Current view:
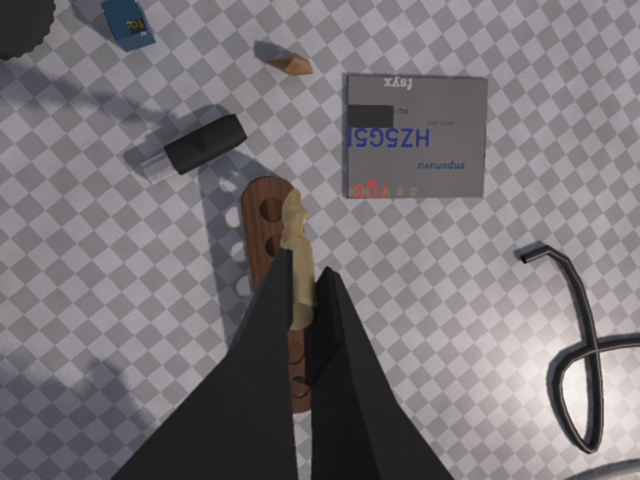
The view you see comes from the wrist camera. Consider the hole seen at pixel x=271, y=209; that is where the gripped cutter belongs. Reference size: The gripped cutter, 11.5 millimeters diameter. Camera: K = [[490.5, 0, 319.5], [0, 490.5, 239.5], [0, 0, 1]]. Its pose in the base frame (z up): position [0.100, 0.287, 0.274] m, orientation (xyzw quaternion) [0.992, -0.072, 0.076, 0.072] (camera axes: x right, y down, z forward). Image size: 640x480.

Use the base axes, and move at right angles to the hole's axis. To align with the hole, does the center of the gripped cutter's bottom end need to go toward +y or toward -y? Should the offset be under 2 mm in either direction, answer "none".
-y
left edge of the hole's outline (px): (259, 209)

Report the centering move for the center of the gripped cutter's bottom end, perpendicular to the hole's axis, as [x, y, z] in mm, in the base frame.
[-9.2, -5.3, 0.0]
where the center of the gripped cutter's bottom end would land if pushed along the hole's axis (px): (287, 196)

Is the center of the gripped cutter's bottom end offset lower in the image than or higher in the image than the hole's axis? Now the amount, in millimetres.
higher, 6.4 mm

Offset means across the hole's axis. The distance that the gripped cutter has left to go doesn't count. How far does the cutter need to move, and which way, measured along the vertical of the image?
6.4 mm toward the bottom

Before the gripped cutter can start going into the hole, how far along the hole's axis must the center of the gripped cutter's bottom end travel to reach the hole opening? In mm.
Can't tell exactly when looking along the axis: probably 22 to 48 mm. A side view would help.

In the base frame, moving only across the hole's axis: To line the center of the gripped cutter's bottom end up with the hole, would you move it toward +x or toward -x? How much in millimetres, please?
-x, 9.2 mm
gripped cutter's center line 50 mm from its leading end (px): (296, 254)
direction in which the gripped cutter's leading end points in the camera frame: [-0.05, -0.45, 0.89]
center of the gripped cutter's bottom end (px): (295, 200)

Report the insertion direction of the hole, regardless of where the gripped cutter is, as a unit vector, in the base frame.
[0.00, 0.00, -1.00]

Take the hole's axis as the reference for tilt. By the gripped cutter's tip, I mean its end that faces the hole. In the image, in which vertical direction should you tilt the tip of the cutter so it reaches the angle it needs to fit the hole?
Down

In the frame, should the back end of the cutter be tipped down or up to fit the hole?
up

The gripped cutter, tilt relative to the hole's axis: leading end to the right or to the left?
right

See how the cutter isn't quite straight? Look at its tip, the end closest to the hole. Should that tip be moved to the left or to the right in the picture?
Left

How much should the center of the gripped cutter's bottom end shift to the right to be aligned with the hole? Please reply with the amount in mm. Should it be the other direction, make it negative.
-8.4

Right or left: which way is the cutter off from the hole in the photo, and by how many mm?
Right, 8.4 mm
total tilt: 20°
